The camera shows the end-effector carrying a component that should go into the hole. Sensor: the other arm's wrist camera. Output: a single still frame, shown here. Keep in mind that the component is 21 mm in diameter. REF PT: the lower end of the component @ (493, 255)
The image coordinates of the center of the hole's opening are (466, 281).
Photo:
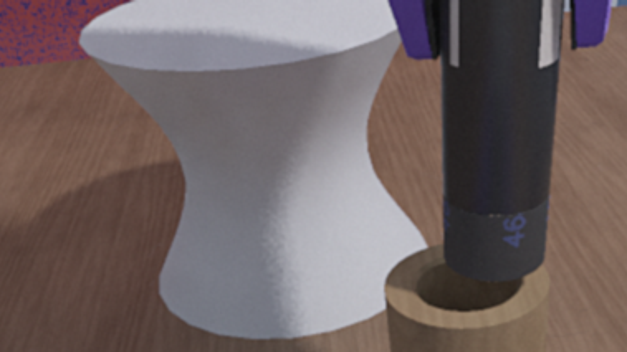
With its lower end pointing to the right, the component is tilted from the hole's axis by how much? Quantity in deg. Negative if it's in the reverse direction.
-2

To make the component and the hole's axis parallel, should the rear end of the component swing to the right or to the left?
Left

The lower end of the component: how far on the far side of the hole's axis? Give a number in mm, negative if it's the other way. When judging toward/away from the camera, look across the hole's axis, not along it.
-1.2

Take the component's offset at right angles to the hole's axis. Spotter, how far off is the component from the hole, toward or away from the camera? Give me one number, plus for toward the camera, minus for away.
+1.2 mm

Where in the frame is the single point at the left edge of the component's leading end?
(443, 255)

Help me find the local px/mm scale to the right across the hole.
4.7

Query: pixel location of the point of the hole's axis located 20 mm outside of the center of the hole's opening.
(463, 194)

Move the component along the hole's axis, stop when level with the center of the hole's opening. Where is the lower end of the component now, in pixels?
(493, 283)
